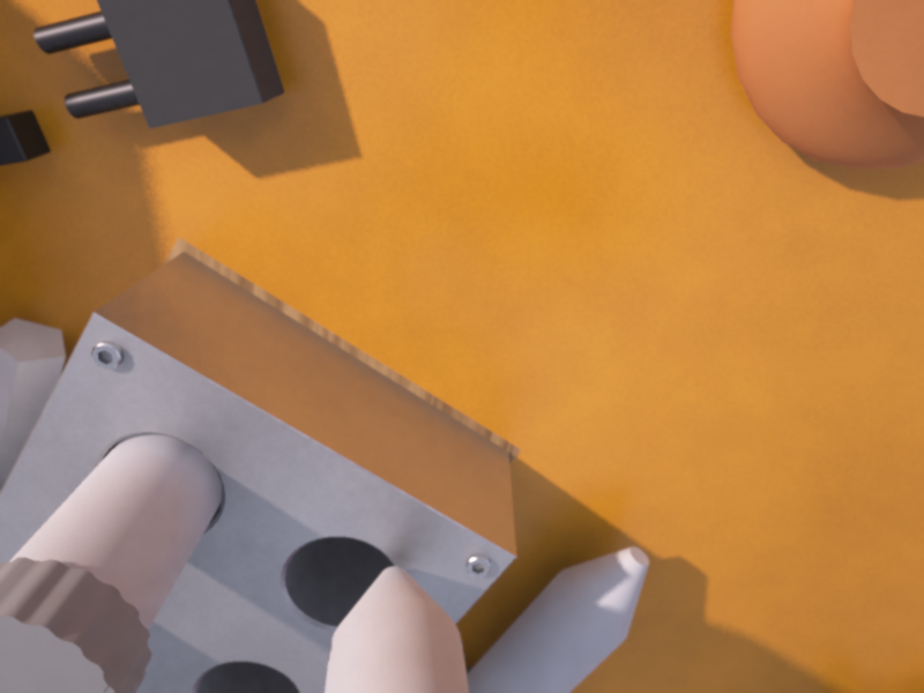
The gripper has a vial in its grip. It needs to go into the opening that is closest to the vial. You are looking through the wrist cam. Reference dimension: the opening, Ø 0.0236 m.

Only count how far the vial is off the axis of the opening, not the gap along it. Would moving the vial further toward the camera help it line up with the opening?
No
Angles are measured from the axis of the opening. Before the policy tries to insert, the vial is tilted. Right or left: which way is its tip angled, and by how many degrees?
Left, 6.2 degrees
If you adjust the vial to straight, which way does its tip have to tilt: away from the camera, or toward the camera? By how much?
Toward the camera, 6.2 degrees
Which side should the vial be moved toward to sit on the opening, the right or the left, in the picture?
left
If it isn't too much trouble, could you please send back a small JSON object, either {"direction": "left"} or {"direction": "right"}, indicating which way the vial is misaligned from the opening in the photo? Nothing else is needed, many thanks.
{"direction": "right"}
